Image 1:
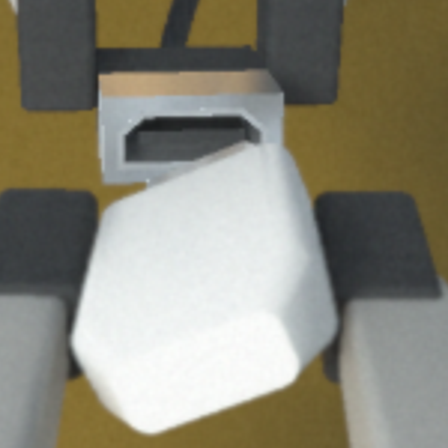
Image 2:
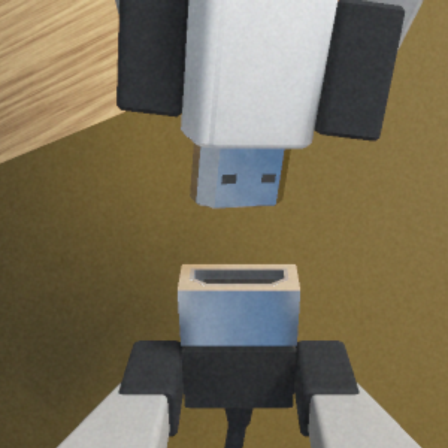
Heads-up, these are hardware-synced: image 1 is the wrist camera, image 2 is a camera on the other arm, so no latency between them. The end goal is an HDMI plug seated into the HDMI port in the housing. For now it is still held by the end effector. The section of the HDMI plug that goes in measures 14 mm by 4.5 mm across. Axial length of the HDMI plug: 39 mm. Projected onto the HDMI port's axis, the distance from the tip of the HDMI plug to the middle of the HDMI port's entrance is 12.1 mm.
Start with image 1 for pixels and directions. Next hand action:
Swing the HDMI plug's back end 6° to the right, pivoting on its tip. Turn it 23° clockwise, as seen from its back end. Then push it straight in.
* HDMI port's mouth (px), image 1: (193, 138)
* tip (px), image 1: (205, 180)
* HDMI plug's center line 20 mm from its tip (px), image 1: (204, 262)
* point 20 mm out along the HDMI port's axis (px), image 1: (216, 203)
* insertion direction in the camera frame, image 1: [-0.09, -0.36, 0.93]
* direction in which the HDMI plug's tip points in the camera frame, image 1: [0.02, -0.37, 0.93]
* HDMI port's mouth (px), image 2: (238, 276)
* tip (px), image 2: (239, 202)
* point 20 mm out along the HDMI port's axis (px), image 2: (238, 148)
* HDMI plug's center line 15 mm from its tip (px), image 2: (252, 94)
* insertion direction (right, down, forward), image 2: [0.00, 0.82, 0.57]
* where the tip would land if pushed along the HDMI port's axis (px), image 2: (239, 275)
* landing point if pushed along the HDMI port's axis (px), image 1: (192, 143)

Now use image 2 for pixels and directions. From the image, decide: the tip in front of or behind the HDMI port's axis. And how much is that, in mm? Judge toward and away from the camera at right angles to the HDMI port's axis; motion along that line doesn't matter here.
0.5 mm behind

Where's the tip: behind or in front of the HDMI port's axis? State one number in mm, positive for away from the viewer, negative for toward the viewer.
+0.5
